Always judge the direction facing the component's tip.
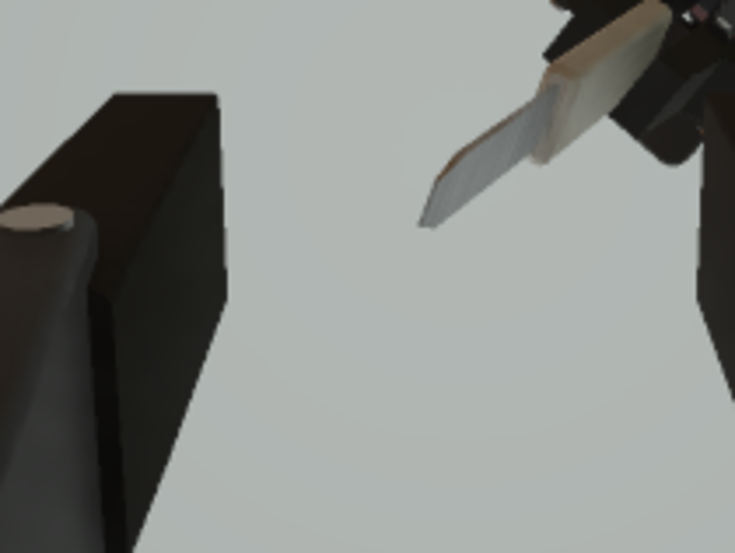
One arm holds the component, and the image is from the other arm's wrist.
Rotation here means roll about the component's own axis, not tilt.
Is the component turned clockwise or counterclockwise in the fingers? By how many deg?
counterclockwise, 15 deg
